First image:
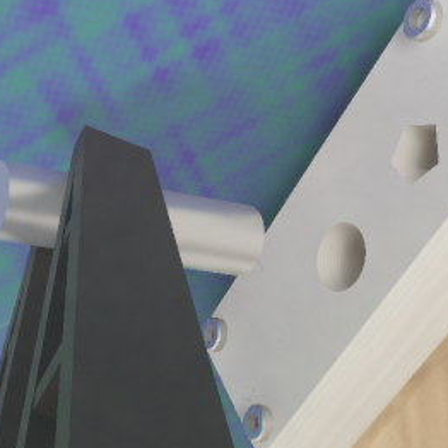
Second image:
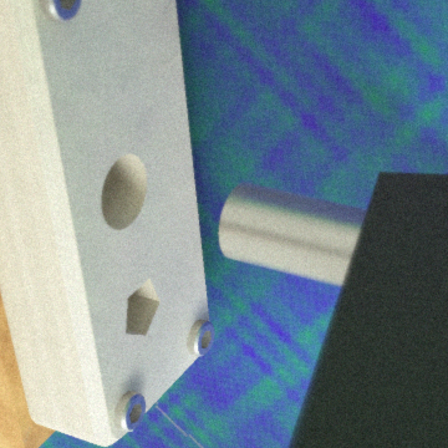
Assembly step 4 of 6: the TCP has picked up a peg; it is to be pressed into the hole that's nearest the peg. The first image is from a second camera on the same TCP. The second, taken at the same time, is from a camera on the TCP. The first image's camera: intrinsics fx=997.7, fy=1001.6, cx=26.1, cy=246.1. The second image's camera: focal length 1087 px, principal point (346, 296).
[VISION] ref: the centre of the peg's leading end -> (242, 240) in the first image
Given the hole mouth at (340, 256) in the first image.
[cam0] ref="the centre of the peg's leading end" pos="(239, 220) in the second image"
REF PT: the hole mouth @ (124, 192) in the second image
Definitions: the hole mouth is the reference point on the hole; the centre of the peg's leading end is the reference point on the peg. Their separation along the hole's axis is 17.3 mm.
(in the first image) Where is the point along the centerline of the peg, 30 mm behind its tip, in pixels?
(45, 208)

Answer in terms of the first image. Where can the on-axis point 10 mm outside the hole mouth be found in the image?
(284, 247)

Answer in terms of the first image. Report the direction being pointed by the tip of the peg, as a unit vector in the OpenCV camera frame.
[0.91, 0.13, 0.40]

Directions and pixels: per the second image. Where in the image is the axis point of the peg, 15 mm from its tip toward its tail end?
(347, 246)

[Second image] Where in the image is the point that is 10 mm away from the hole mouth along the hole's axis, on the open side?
(189, 208)

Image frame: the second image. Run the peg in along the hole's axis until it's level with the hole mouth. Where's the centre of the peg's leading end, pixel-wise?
(124, 192)

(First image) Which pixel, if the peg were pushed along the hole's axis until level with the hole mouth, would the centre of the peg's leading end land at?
(340, 256)
